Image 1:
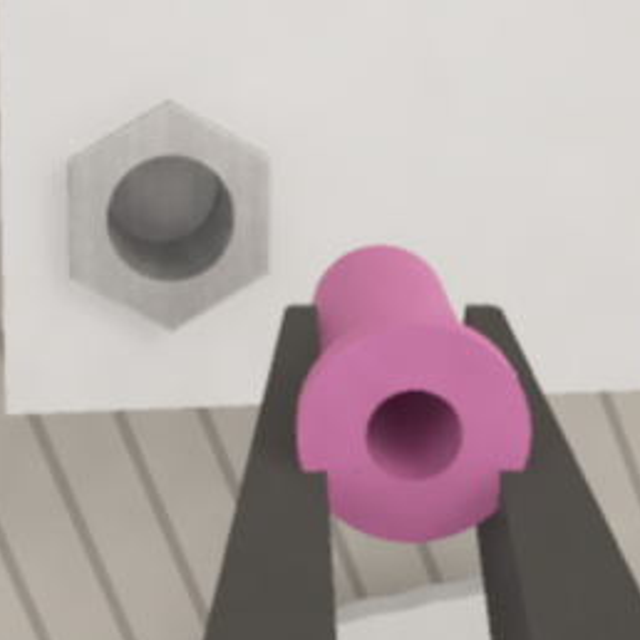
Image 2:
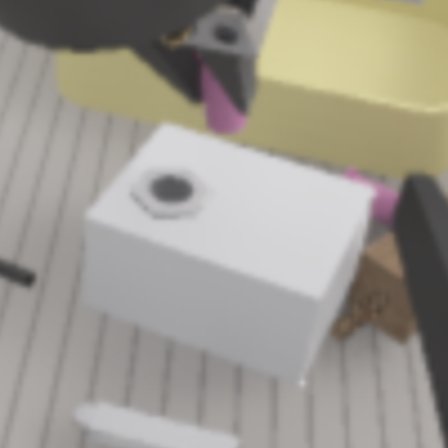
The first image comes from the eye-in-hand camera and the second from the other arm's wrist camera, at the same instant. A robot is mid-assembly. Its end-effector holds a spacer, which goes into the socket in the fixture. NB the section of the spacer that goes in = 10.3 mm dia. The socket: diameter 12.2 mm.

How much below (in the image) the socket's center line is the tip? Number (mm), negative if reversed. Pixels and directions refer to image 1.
2.8

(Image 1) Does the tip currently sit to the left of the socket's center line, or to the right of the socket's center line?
Right

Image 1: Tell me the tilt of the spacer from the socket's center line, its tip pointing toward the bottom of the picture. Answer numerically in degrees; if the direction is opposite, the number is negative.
-6

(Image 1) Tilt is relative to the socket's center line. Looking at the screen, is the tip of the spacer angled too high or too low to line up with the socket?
Too high

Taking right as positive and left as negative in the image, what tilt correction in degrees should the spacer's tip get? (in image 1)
-6°

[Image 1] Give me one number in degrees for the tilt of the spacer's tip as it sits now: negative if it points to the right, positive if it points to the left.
-6°
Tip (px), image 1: [379, 310]
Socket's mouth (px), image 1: [170, 218]
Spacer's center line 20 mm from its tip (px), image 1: [408, 415]
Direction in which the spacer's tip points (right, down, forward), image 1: [-0.01, -0.20, 0.98]
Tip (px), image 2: [226, 121]
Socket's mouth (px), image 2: [171, 189]
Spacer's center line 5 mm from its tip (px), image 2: [225, 105]
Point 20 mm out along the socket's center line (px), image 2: [175, 128]
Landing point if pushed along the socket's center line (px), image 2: [216, 212]
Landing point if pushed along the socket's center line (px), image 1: [320, 244]

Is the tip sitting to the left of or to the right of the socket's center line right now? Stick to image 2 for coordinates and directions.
Right

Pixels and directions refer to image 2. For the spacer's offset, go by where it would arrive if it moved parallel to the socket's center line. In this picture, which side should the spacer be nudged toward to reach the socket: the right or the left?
It should be nudged toward the left.
